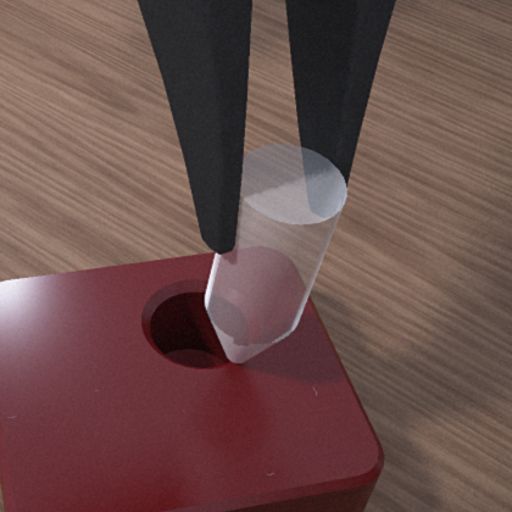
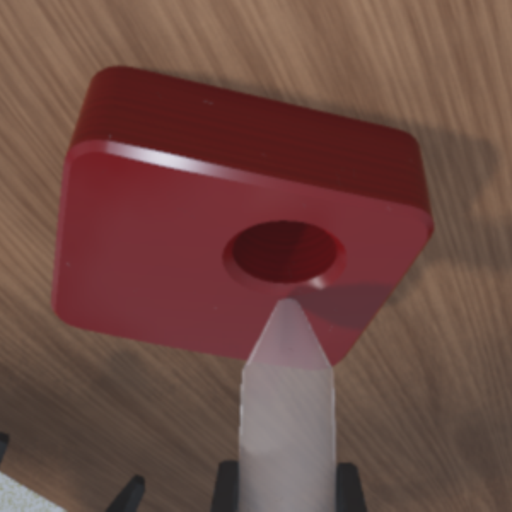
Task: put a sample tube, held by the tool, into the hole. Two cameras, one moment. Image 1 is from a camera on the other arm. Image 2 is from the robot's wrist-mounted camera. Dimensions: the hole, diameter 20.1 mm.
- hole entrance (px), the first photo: (200, 322)
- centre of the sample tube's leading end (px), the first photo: (237, 354)
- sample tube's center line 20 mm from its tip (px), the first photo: (257, 288)
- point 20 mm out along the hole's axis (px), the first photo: (211, 250)
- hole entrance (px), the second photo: (284, 260)
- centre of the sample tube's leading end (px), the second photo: (288, 303)
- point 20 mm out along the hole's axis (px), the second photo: (283, 352)
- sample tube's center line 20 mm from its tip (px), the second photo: (287, 396)
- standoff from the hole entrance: 2.1 mm
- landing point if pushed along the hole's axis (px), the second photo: (288, 295)
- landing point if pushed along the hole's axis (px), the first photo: (235, 361)
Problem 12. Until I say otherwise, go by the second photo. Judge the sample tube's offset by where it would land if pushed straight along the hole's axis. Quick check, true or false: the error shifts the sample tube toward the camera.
False
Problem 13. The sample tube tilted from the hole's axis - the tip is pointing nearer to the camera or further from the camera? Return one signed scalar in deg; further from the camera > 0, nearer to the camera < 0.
-5
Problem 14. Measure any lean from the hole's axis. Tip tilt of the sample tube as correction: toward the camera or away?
As correction, the tip should be tilted 5° away from the camera.
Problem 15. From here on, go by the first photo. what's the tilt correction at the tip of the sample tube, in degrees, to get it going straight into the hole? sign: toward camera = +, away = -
+4°
